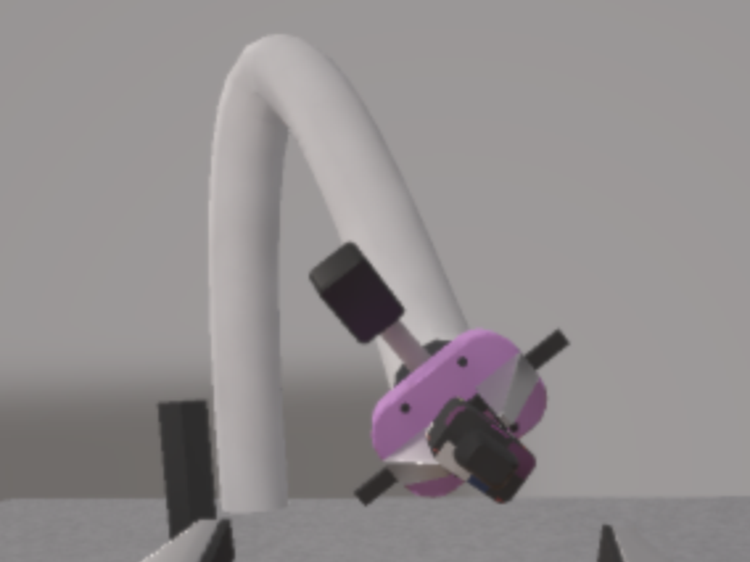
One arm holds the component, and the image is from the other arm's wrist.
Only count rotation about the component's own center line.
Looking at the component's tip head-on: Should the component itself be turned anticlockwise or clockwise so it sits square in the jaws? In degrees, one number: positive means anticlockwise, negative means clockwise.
-15
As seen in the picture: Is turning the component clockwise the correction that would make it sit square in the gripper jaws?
Yes
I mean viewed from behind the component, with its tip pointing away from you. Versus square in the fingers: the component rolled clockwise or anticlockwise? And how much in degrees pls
Clockwise, 15°
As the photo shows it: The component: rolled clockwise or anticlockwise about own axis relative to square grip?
Anticlockwise
